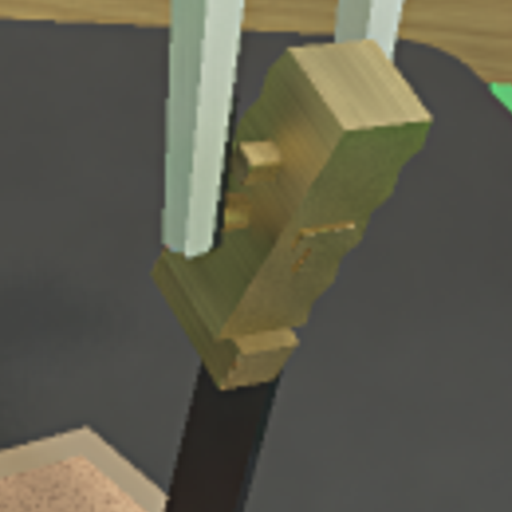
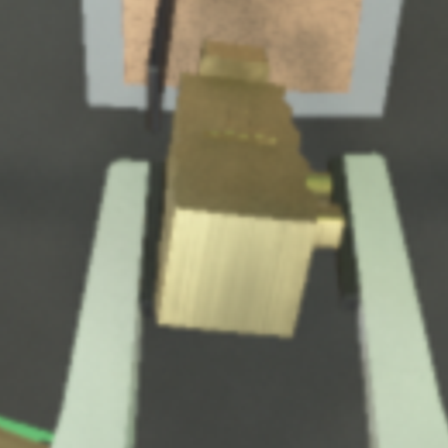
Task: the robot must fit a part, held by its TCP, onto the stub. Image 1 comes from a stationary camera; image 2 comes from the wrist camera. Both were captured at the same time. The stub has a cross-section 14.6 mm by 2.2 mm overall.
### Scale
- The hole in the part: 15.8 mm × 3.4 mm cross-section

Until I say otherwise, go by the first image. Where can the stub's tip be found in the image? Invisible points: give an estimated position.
(252,322)

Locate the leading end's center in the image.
(211,326)

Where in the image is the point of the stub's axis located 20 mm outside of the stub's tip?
(281,210)

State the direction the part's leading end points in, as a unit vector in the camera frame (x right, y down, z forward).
[-0.30, 0.67, 0.68]

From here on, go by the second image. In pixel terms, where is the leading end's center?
(224,107)

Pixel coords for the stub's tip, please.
(152,102)

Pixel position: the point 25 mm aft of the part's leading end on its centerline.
(228,172)

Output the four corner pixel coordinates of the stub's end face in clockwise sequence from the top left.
(148,72), (155,72), (155,131), (149,131)

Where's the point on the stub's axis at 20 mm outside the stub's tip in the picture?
(140,184)

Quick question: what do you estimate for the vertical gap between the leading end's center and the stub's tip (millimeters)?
3.8

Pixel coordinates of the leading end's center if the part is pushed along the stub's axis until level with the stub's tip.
(224,93)

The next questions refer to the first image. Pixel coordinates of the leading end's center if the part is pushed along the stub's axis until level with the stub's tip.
(205,347)

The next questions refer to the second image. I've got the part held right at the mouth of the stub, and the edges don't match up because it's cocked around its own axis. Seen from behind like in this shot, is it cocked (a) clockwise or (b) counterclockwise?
a

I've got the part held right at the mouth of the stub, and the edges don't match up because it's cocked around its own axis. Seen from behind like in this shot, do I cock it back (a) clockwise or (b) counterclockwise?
b

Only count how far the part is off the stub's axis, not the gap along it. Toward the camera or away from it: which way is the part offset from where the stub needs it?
Toward

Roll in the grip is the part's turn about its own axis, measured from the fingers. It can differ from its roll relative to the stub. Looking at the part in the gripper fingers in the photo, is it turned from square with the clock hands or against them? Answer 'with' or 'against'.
with

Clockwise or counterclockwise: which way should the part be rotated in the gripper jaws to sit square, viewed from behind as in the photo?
Counterclockwise

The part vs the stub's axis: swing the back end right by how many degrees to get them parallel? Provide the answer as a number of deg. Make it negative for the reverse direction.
-1

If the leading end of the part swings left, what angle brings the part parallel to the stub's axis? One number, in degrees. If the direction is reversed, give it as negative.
-1

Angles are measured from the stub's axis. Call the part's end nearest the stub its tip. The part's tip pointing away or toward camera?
away

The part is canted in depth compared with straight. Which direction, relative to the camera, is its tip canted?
Away from the camera

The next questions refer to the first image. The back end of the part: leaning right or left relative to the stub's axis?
right

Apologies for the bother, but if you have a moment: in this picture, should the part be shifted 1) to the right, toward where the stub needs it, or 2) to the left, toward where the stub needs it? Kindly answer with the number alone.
1

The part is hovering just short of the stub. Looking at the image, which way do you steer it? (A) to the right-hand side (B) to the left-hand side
A
